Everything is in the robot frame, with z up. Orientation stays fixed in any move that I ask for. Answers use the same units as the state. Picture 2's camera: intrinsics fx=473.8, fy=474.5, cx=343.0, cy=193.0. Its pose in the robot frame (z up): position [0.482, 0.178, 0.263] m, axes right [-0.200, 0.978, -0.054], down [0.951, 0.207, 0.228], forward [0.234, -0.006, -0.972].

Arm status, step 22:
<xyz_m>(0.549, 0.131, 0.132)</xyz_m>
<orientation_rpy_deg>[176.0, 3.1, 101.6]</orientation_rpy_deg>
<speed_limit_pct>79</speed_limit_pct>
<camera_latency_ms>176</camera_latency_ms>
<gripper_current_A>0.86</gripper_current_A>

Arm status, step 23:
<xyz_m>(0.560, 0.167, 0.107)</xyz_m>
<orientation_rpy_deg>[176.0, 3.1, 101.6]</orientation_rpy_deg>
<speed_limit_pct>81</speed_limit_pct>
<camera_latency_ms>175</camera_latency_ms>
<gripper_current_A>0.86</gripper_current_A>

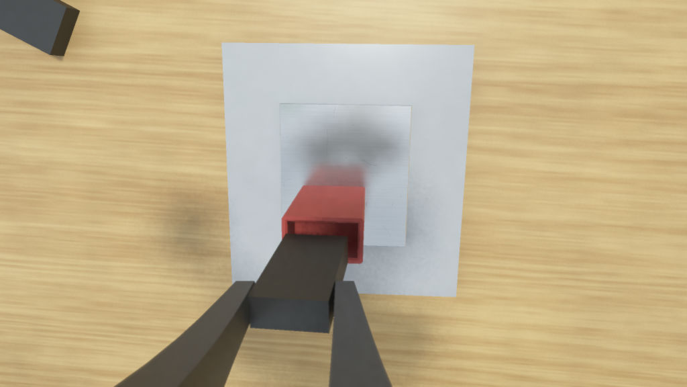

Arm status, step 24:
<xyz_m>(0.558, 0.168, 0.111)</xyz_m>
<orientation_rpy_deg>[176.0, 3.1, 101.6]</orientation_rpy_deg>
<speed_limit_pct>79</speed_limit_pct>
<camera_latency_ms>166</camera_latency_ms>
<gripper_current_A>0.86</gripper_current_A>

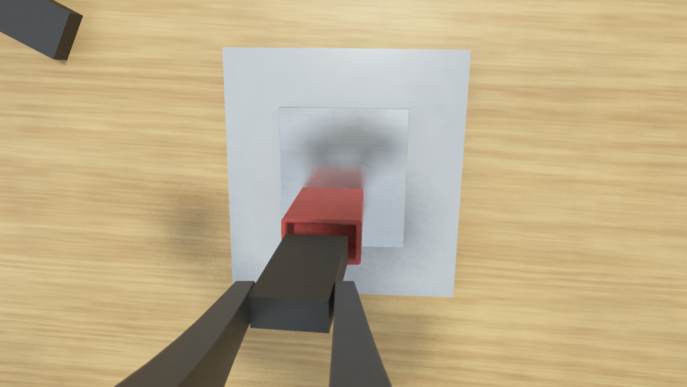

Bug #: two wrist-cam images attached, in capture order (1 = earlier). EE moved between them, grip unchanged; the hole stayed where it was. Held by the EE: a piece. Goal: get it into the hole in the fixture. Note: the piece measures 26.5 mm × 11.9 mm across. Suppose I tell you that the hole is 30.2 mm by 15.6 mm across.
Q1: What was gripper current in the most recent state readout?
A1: 0.86 A

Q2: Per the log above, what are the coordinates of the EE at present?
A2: (0.558, 0.168, 0.111)

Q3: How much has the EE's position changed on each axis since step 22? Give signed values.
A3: (0.009, 0.037, -0.021)

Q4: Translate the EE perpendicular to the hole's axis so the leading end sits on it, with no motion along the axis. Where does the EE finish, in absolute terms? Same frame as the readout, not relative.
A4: (0.557, 0.169, 0.111)
